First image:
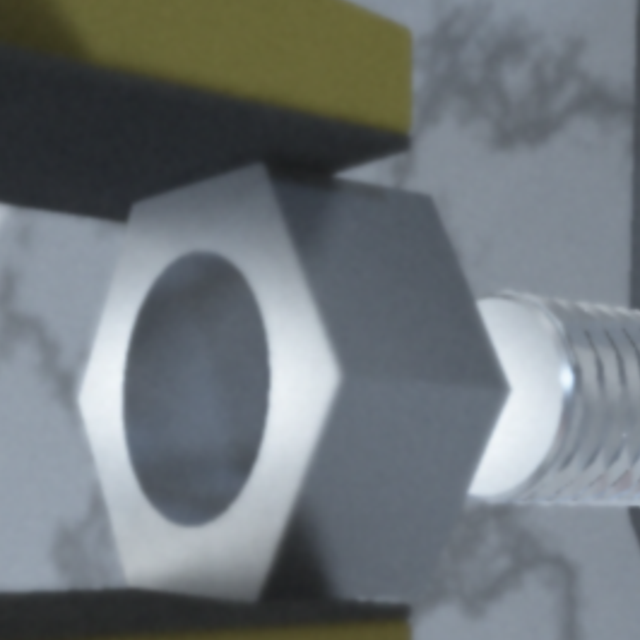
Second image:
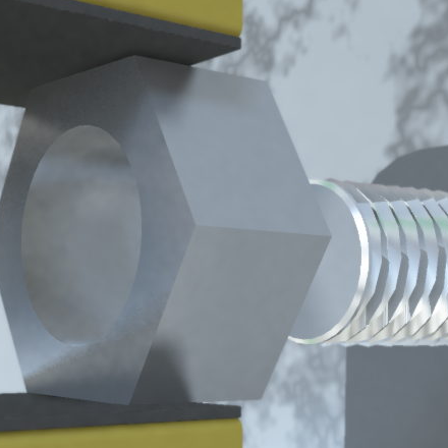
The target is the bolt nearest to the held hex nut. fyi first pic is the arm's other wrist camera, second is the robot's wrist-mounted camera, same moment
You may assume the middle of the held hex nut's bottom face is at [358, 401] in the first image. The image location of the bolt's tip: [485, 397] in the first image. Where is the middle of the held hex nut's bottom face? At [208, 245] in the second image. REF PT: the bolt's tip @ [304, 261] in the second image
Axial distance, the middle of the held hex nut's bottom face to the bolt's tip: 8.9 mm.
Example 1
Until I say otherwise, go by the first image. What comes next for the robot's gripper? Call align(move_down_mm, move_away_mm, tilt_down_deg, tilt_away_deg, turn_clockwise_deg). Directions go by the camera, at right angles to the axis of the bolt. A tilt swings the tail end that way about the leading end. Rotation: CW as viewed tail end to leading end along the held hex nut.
align(-0.7, -0.4, 0, -2, 0)
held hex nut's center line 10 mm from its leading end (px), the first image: [193, 390]
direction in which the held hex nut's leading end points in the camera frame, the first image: [0.81, 0.00, 0.59]
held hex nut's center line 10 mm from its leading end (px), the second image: [79, 236]
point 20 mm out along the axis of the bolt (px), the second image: [55, 248]
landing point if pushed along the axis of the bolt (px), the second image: [309, 251]
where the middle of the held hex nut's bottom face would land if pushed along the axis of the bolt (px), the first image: [477, 410]
